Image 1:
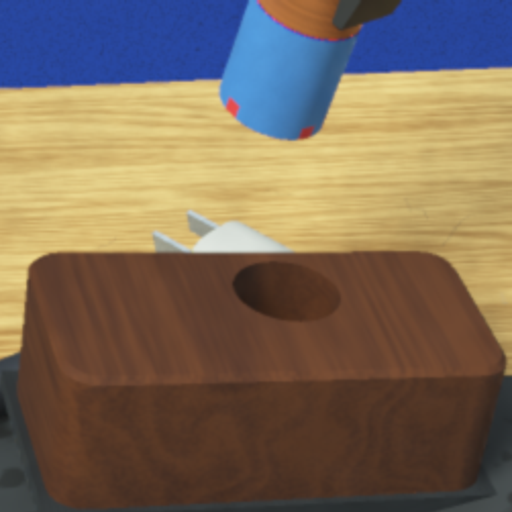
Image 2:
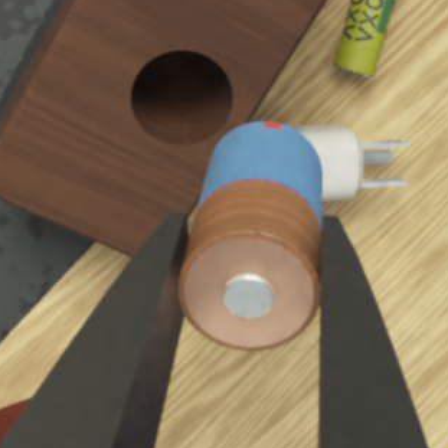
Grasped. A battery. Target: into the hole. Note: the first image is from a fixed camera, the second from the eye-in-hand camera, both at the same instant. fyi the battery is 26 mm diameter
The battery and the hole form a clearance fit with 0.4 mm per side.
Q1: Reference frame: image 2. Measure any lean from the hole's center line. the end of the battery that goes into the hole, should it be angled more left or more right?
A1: left

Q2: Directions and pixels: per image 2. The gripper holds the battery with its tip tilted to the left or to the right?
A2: The tip is tilted to the right.

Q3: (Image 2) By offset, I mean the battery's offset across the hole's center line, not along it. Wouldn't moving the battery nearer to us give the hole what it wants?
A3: Yes

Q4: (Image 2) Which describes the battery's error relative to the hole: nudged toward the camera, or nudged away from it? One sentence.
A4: It's nudged away from the camera.

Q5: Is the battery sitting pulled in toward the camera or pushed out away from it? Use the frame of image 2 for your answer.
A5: Pushed out away from the camera, 6.0 mm.

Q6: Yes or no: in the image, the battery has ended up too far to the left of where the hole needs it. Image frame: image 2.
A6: No

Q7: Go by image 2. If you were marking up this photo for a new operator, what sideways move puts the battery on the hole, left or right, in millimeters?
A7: Left, 15.6 mm
